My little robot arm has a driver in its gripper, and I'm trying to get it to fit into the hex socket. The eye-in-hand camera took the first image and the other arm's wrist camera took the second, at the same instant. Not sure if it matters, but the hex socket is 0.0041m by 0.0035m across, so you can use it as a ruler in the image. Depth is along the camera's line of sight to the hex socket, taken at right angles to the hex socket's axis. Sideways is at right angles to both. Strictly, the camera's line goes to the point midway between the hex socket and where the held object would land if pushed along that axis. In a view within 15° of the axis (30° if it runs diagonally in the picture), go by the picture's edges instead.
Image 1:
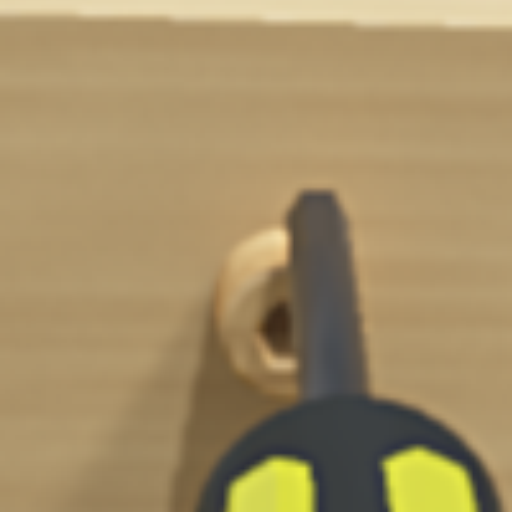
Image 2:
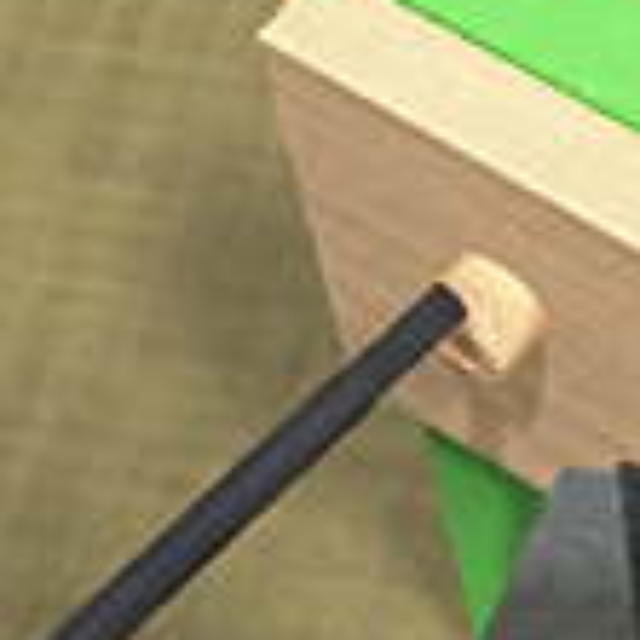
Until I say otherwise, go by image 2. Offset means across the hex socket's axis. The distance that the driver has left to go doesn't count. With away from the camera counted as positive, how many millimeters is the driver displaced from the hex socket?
-6.7 mm
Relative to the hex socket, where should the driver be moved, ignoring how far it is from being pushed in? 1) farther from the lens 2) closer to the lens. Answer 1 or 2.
1
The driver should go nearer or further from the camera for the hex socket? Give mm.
Further, 6.7 mm.
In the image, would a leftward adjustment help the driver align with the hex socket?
No
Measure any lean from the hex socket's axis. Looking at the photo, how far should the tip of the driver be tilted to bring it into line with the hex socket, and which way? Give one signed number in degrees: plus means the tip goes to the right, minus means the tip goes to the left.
-5°
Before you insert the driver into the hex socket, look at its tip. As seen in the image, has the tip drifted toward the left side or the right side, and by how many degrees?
The right side, 5 degrees
